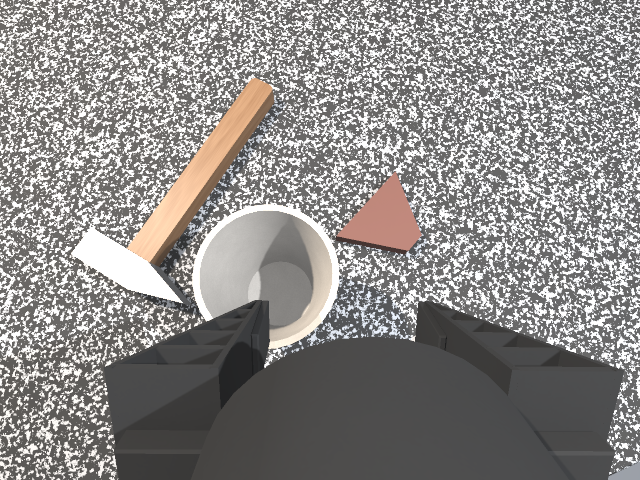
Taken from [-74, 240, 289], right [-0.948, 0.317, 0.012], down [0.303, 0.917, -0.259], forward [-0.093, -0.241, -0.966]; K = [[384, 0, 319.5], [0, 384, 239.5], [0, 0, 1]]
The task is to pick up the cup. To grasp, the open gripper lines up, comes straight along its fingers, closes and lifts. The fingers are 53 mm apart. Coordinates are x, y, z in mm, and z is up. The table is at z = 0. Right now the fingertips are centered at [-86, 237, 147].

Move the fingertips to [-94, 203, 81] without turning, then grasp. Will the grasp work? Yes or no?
Yes

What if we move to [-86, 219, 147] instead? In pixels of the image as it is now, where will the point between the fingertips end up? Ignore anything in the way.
[327, 276]

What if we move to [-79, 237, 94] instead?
[323, 331]

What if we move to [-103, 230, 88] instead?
[362, 304]

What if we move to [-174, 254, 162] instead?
[611, 284]

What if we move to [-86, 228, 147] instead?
[335, 300]

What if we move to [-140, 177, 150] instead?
[421, 136]

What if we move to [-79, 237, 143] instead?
[324, 330]
